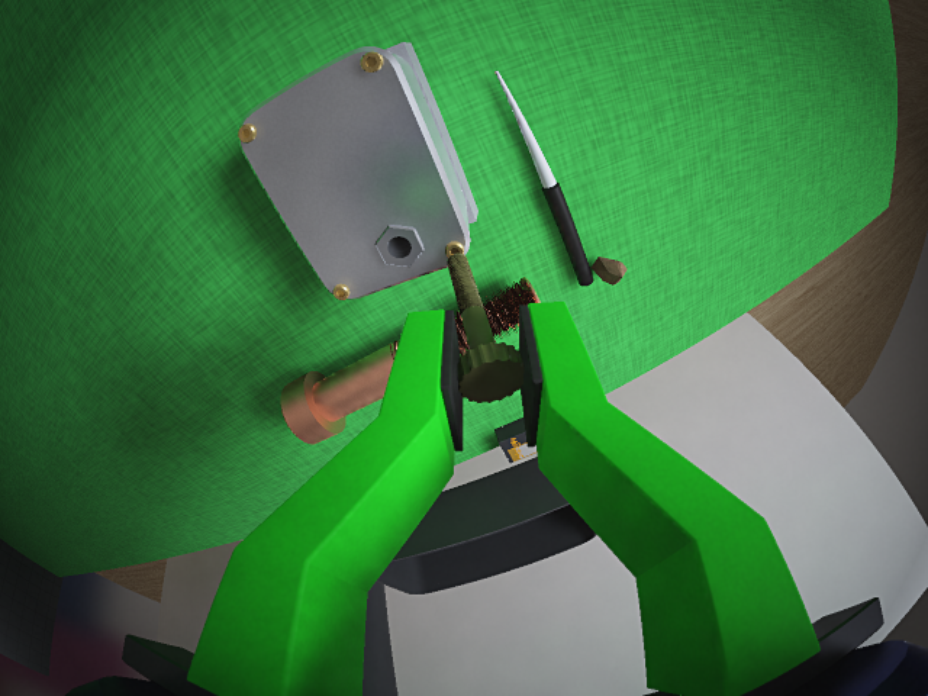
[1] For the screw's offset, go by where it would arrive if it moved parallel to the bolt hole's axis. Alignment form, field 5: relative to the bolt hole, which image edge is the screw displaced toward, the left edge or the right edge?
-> Right edge

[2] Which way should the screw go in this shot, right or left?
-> It should go left.

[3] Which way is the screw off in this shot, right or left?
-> It's off to the right.

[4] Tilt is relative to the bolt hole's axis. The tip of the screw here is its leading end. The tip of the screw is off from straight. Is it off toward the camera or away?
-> toward

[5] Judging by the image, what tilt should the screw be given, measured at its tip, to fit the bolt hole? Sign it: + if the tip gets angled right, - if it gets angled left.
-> 9°

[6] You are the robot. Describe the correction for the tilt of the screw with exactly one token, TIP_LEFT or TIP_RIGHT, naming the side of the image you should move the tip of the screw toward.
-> TIP_RIGHT

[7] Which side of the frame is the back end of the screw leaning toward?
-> Right

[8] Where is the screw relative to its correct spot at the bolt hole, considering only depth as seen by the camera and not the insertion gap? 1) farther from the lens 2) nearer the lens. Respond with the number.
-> 1

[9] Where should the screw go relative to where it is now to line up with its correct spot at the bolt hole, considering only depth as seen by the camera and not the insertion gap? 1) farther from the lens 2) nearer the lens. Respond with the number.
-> 2

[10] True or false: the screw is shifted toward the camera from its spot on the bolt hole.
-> False
